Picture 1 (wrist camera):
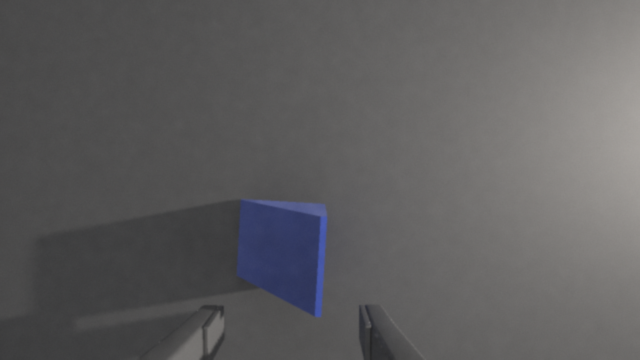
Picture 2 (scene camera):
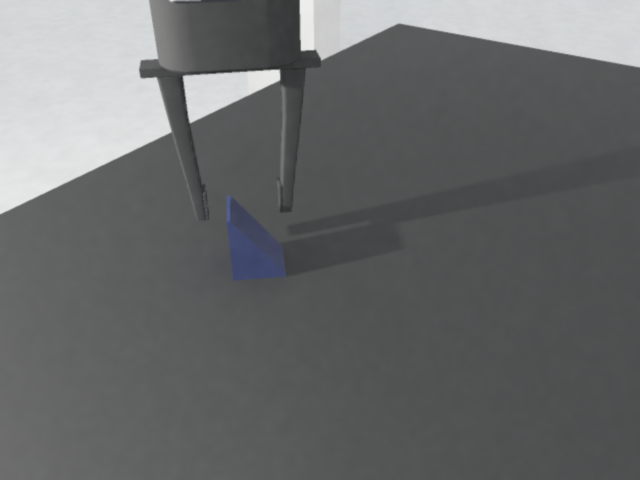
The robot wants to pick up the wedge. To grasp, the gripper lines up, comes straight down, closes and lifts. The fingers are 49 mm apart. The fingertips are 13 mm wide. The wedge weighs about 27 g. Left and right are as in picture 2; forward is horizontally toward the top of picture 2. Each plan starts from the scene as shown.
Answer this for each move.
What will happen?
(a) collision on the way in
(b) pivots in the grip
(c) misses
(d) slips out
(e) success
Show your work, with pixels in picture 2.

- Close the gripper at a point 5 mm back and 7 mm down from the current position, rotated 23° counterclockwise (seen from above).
Open fingertips: [212, 234] and [275, 213]
Their height above the table: 21 mm
Way in: clear.
The fingers overlap it by 26 mm from their tips.
They meet a corner or a slope.
That's too steep for friction to hold.
Answer: d

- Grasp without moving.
Open fingertips: [209, 215] and [279, 208]
Their height above the table: 28 mm
Way in: clear.
Between the pads: nothing. They close 2 mm to the side of it.
Answer: c
